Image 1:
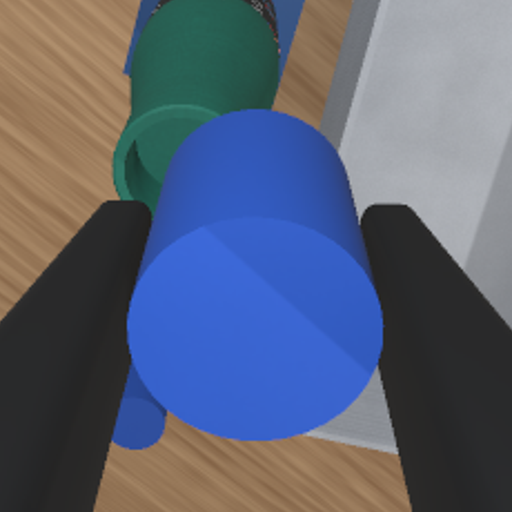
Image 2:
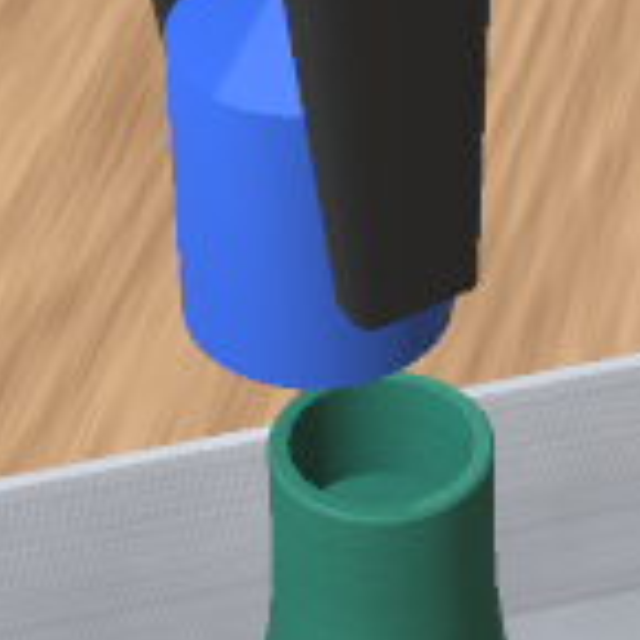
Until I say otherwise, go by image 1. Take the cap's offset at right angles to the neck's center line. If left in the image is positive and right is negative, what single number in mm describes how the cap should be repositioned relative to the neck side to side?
+9.7 mm
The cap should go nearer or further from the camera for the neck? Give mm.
Further, 1.7 mm.
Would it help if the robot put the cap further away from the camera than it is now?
Yes
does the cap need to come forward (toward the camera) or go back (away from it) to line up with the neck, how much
back, 1.7 mm
